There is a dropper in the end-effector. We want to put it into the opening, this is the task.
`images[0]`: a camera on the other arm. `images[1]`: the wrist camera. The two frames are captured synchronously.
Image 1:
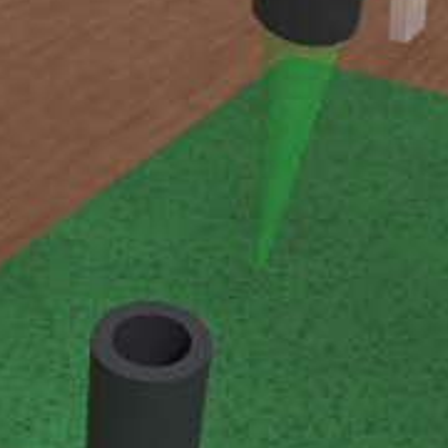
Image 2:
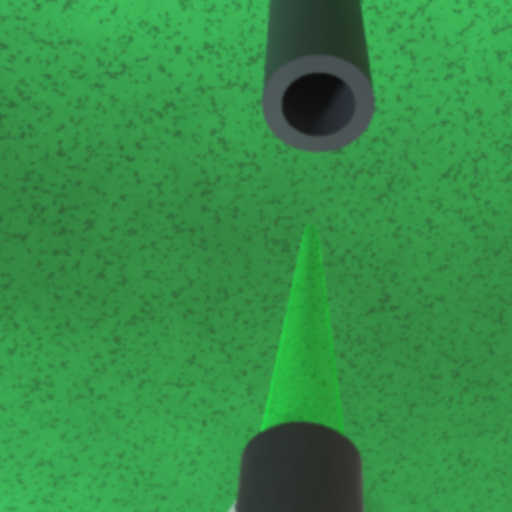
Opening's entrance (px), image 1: (152, 340)
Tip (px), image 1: (257, 264)
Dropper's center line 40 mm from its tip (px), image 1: (297, 54)
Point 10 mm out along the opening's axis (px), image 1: (156, 292)
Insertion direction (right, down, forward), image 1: [-0.21, 0.73, 0.65]
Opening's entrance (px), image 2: (318, 104)
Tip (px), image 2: (311, 229)
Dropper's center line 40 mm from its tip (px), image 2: (303, 422)
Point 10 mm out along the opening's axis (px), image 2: (319, 137)
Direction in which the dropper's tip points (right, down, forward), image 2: [0.03, -0.43, 0.90]
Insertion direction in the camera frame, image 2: [0.00, -0.44, 0.90]
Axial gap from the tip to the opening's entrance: 7.0 mm
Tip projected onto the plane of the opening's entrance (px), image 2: (310, 204)
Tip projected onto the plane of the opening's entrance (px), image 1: (252, 296)

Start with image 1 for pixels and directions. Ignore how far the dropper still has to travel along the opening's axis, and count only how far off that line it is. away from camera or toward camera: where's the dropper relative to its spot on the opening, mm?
away from camera, 13.9 mm

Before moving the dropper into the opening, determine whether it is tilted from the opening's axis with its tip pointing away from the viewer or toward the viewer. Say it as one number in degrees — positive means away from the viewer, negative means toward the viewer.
2

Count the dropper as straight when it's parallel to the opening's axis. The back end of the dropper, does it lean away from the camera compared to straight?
No

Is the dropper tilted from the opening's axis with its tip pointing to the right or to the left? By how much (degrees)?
Left, 1°

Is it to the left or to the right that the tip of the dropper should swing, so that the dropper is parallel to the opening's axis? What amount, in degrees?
Right, 1°

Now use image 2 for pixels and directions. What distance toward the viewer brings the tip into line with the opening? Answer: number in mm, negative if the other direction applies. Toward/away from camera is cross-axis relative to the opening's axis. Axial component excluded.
20.6
